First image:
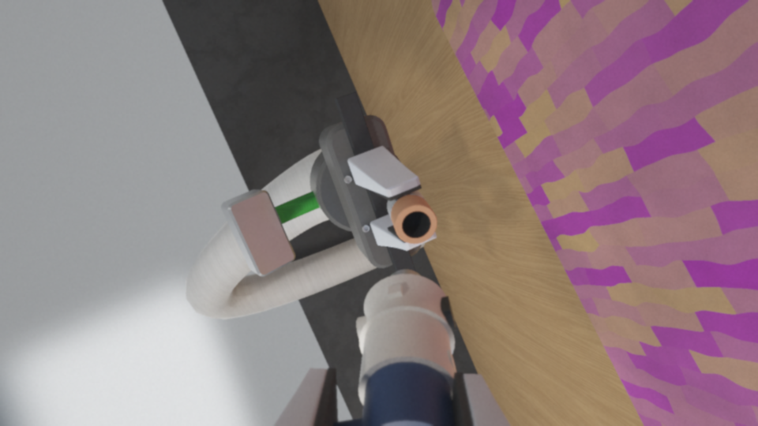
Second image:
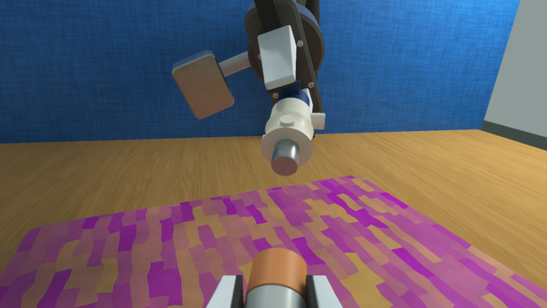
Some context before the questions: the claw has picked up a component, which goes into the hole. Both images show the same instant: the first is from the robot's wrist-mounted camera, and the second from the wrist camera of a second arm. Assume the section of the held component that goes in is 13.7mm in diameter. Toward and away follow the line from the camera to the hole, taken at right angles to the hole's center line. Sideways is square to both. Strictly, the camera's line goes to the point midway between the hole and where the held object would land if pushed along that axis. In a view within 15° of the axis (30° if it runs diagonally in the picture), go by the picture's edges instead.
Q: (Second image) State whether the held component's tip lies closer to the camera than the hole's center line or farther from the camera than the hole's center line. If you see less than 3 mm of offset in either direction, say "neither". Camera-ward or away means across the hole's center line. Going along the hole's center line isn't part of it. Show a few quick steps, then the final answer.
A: The second image: leading end at (284, 166), hole at (279, 266)
The first image: leading end at (405, 284), hole at (416, 224)
Let g be the gap along the axis, d the offset away from the second image's camera, and s the offset to the right in the second image
s ≈ -2.8 mm
In the second image it looks 45.7 mm out along the axis: 0.78 g - 0.63 d - 0.01 s = 45.7
In the first image it looks -13.4 mm across the axis (right is positive): 1.0 d - 0.09 s = -13.4
Solving: g = 47.5 mm, d = -13.7 mm
Final answer: Closer

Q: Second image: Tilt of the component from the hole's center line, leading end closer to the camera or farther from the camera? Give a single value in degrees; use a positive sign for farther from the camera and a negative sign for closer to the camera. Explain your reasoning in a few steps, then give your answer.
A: Leading end at (284, 166)
50 mm back along its center line: (291, 112)
If it were straight, that would be at (289, 125)
The difference has a component of 13.5 px closer to the camera
At about 1.47 px/mm, that's 13.5 / 1.47 = 9.2 mm
Its rear end leans asin(9.2 / 50) = 11° that way, so its leading end points farther from the camera
Final answer: 11
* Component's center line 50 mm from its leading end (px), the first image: (407, 406)
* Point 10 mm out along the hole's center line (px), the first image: (421, 233)
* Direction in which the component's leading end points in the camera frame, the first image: [0.05, -0.43, 0.90]
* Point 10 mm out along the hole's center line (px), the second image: (281, 245)
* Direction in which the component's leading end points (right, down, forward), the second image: [-0.12, 0.64, -0.76]
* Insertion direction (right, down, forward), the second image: [-0.10, 0.49, -0.86]
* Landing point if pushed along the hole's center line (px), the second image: (274, 238)
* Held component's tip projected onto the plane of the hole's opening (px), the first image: (387, 231)
